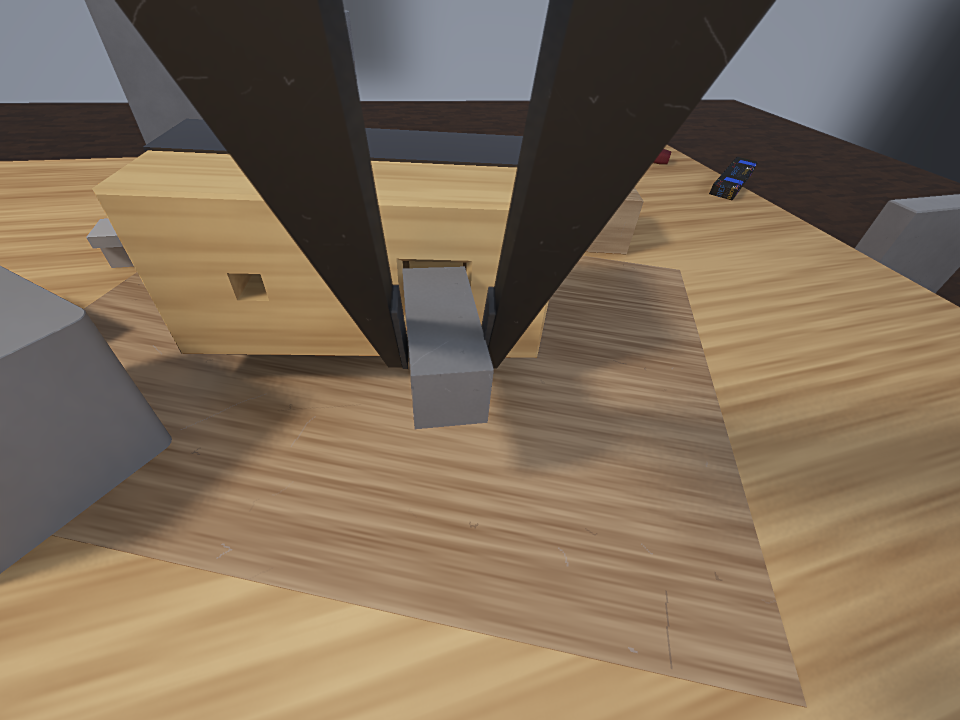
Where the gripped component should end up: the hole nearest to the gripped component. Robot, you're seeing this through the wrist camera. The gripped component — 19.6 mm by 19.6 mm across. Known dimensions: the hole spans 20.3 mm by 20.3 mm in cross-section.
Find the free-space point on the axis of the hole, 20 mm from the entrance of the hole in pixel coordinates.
(433, 329)
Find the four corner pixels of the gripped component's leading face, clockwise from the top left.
(402, 268), (464, 266), (462, 316), (405, 319)
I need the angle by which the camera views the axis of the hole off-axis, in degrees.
34
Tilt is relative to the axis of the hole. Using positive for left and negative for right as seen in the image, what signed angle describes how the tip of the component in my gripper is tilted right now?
7°
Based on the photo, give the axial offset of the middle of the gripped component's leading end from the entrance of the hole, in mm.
1.3
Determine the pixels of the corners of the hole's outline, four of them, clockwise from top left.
(402, 263), (466, 265), (464, 317), (405, 316)
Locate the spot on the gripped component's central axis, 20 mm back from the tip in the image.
(440, 331)
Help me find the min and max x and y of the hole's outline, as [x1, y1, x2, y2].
[402, 263, 466, 317]
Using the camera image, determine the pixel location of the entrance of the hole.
(434, 291)
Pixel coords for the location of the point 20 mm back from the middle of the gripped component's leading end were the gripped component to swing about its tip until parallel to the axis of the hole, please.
(432, 332)
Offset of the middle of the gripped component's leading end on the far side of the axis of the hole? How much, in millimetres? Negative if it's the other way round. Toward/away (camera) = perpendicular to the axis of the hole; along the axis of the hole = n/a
0.0
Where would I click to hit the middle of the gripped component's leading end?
(434, 293)
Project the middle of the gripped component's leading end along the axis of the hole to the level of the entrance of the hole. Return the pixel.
(434, 291)
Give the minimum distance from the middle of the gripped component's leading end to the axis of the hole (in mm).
0.2
